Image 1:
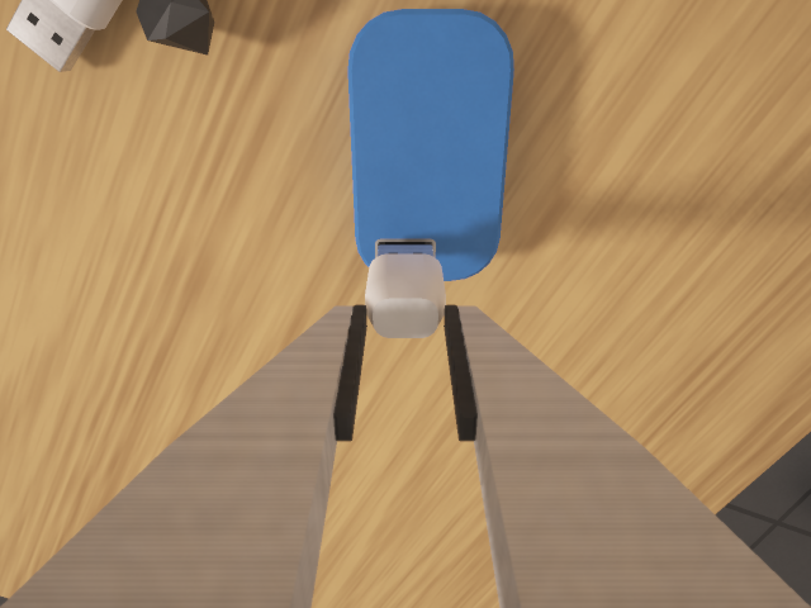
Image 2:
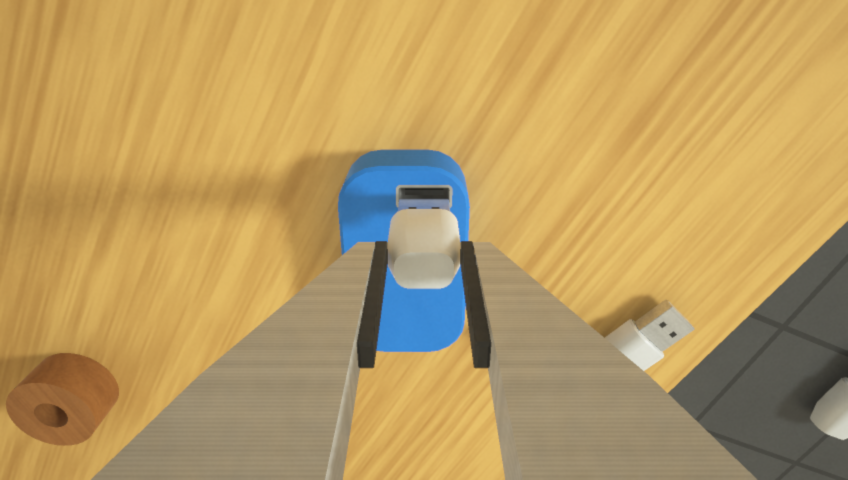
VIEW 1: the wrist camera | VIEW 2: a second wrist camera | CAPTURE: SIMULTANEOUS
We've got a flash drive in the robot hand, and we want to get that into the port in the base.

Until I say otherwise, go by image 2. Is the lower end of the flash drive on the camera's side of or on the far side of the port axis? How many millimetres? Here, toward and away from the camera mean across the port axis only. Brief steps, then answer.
Image 2: tip at (423, 207), port at (424, 197)
Image 1: tip at (405, 254), port at (405, 252)
Let g be the gap along the axis, d the offset away from image 2's camera, and s the offset to the right in image 2
s ≈ 0.0 mm
In image 2 it looks 2.6 mm out along the axis: 0.37 g + 0.93 d = 2.6
In image 1 it looks 0.5 mm out along the axis: 0.36 g - 0.93 d - 0.02 s = 0.5
Solving: g = 4.2 mm, d = 1.1 mm
So: 1.1 mm to the far side
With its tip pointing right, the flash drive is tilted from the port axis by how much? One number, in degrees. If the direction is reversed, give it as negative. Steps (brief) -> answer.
Tip at (423, 207)
30 mm back along its center line: (423, 270)
If it were straight, that would be at (423, 270)
The difference has a component of 0.7 px right
At about 5.3 px/mm, that's 0.7 / 5.3 = 0.1 mm
Its back end leans asin(0.1 / 30) = 0° that way
So: 0
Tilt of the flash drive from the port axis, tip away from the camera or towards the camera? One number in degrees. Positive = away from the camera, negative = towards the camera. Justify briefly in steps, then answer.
If it were straight, the flash drive would be seen about 23° from end-on
It's seen about 23° from end-on
Its back end leans 23 - 23 = 0°
So: 0
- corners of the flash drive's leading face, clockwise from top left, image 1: (378, 244), (432, 244), (432, 263), (378, 263)
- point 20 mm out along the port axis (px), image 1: (405, 289)
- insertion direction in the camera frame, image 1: [0.00, -0.45, 0.89]
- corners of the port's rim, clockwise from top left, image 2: (398, 187), (449, 187), (449, 206), (398, 206)
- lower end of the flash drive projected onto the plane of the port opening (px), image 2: (424, 201)
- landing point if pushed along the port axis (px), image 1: (405, 247)
